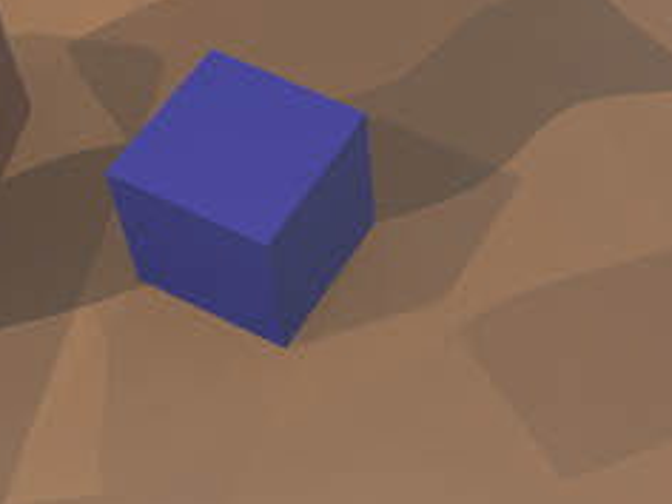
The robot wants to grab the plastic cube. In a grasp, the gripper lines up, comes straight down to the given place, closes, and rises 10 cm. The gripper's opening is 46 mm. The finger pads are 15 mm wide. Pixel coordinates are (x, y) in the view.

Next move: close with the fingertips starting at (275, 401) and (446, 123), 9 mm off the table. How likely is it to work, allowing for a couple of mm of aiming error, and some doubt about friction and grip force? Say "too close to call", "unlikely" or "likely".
too close to call
